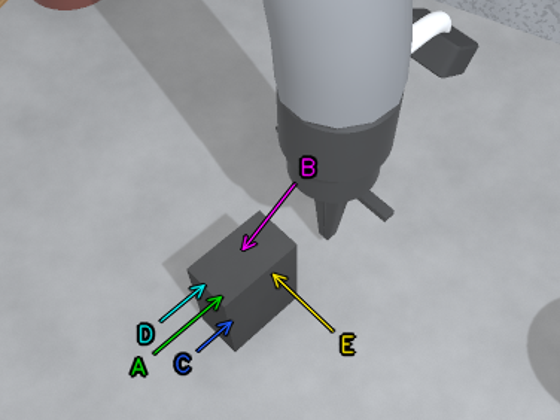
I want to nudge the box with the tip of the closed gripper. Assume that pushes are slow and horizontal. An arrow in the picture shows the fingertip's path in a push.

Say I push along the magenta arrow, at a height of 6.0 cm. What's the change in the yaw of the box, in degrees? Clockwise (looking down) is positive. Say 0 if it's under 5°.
-9
